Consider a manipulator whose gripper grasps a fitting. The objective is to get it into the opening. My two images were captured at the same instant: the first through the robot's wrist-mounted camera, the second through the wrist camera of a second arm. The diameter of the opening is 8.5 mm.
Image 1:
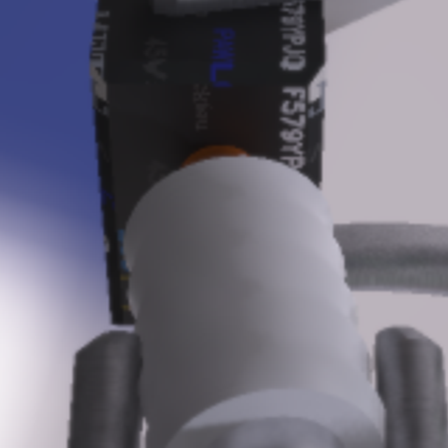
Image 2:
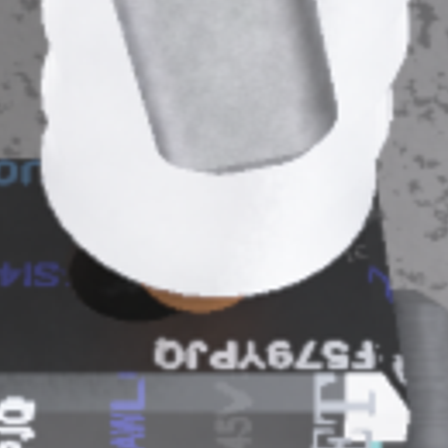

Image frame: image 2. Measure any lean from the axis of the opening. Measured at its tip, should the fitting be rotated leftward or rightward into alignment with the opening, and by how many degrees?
Rightward, 3°
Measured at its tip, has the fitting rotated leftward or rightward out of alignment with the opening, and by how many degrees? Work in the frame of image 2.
Leftward, 3°
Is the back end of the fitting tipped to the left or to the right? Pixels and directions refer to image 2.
right
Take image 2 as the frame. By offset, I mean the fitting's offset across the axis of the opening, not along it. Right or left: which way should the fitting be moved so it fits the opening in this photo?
left
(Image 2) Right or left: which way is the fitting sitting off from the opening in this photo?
right
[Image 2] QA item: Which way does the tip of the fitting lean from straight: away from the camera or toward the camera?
The tip leans 7° away from the camera.
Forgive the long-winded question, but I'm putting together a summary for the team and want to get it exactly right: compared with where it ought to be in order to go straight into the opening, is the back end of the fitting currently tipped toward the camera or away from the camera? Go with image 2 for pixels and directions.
Toward
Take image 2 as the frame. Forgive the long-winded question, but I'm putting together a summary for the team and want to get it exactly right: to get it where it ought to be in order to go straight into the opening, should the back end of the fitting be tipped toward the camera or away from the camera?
Away
